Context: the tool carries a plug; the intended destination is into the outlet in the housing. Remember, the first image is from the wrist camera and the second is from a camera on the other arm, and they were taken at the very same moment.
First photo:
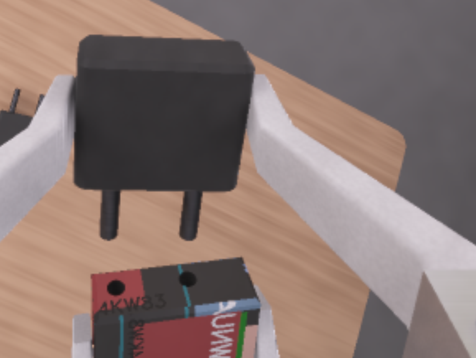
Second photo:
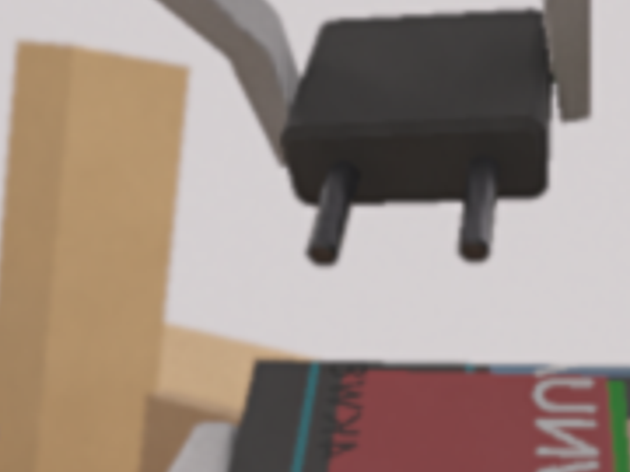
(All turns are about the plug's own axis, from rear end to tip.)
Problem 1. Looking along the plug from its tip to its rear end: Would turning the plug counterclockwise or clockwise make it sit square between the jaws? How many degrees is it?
counterclockwise, 4.4°

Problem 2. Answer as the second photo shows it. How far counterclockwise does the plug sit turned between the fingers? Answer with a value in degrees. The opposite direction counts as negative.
-4.4

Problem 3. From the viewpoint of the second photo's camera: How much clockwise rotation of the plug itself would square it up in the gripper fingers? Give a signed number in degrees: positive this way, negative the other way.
-4.4

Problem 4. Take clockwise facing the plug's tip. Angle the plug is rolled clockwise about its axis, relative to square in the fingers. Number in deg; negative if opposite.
4.4

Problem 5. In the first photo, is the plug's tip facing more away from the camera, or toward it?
away
